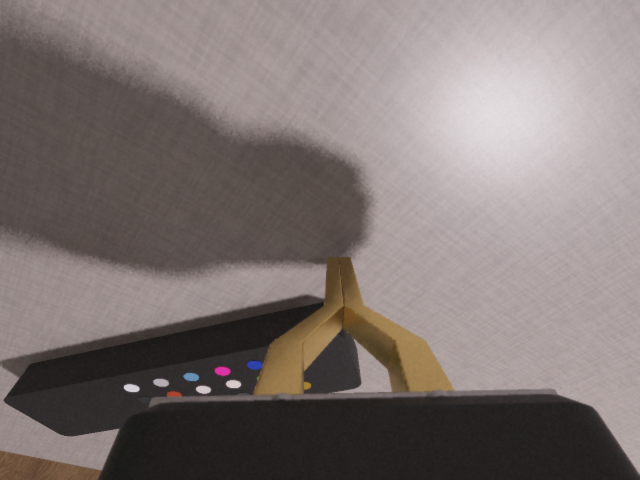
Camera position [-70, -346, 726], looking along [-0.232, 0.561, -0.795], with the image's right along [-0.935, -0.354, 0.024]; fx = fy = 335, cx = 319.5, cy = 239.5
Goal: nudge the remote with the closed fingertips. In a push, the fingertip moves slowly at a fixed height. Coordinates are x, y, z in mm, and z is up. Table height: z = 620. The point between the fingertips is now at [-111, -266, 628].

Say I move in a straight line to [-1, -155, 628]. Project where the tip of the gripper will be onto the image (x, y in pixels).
[53, 369]

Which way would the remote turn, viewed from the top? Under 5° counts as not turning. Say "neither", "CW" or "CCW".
neither
